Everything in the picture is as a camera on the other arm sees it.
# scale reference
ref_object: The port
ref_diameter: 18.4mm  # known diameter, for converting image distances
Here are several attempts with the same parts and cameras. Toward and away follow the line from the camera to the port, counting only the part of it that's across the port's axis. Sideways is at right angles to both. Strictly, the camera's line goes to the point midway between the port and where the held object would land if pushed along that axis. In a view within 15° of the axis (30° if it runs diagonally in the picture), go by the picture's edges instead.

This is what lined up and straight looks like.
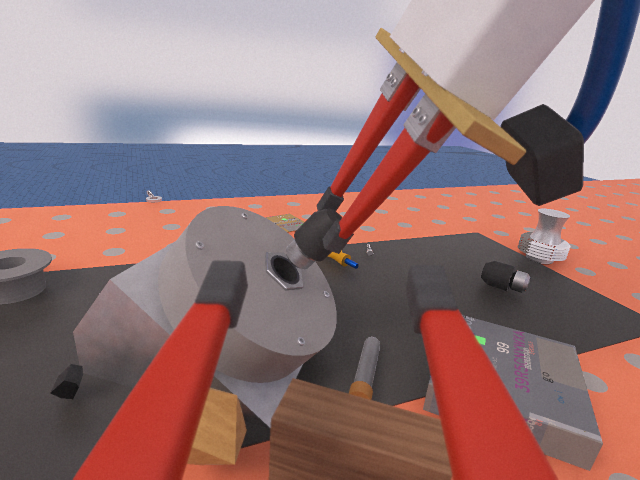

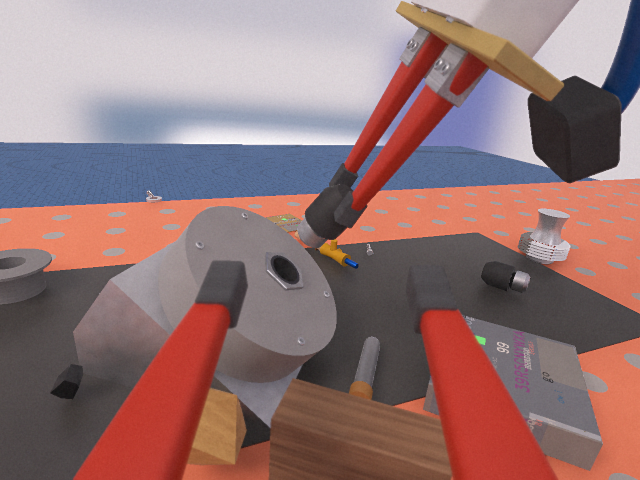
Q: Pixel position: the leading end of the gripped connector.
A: (307, 238)
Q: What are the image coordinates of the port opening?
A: (285, 269)
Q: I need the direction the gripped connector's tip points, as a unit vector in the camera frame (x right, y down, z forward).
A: [-0.59, 0.59, 0.55]

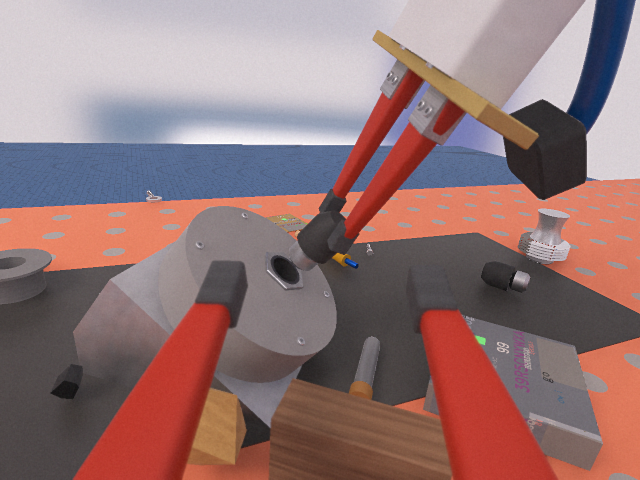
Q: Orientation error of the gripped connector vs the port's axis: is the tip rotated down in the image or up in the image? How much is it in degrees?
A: up, 1°
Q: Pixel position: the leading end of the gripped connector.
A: (298, 261)
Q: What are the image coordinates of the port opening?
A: (285, 269)
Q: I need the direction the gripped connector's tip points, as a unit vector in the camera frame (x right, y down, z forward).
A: [-0.65, 0.60, 0.47]

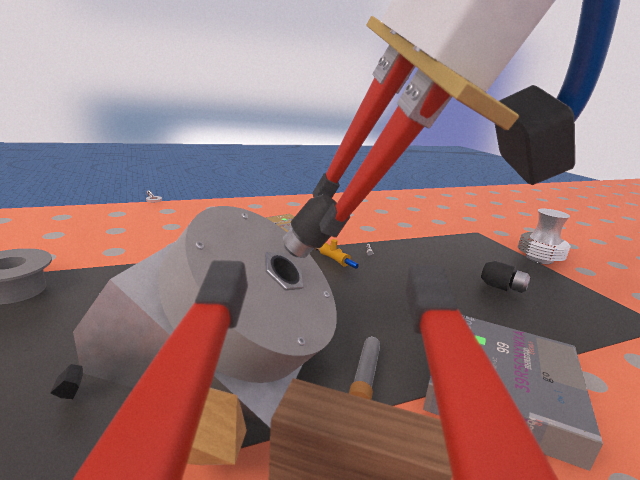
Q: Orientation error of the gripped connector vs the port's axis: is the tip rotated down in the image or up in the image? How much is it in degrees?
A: down, 3°
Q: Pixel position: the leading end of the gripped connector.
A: (292, 249)
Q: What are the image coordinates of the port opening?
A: (285, 269)
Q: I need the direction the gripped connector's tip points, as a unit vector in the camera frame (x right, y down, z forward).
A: [-0.63, 0.69, 0.35]

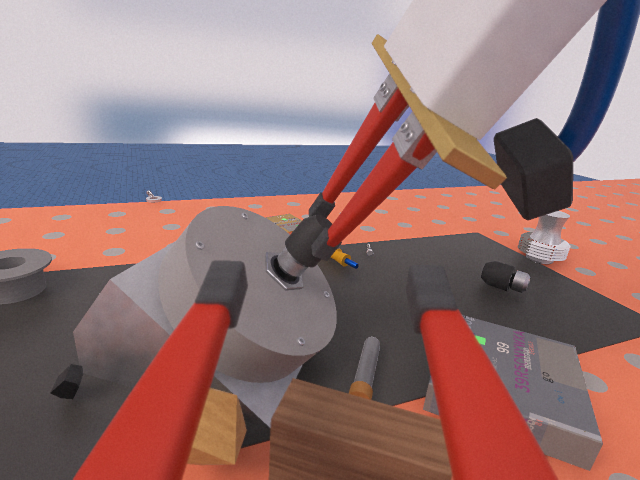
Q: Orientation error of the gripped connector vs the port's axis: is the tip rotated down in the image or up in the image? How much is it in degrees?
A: down, 4°
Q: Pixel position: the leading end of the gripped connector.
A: (287, 268)
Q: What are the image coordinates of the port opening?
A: (285, 269)
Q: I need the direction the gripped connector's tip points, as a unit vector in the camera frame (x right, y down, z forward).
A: [-0.62, 0.69, 0.38]

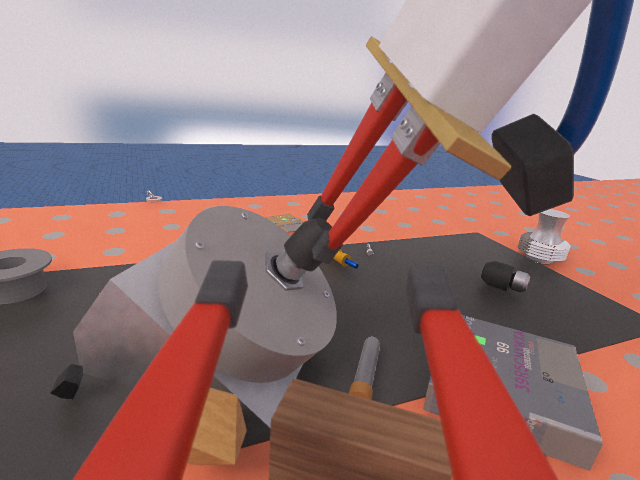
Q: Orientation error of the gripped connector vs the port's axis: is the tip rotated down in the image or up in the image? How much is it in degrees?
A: down, 2°
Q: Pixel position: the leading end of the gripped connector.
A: (285, 271)
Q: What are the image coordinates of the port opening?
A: (285, 269)
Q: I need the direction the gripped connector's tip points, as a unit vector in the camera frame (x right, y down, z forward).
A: [-0.64, 0.67, 0.38]

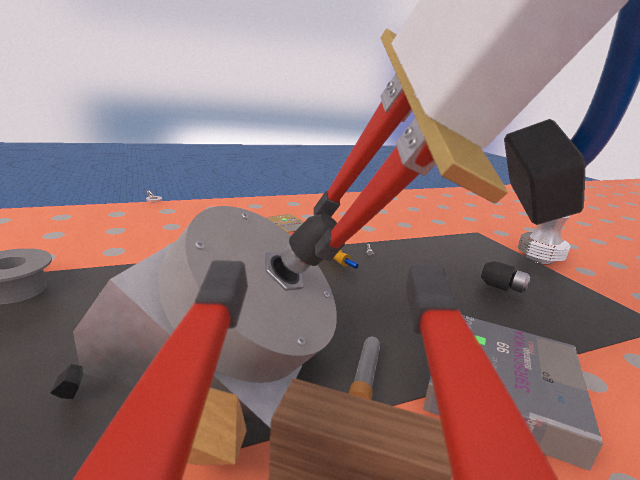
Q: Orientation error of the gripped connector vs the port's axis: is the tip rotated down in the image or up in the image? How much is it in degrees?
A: 0°
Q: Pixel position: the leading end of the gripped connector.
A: (290, 264)
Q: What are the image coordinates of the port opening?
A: (285, 269)
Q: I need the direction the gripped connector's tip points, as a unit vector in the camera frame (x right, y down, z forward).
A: [-0.64, 0.63, 0.44]
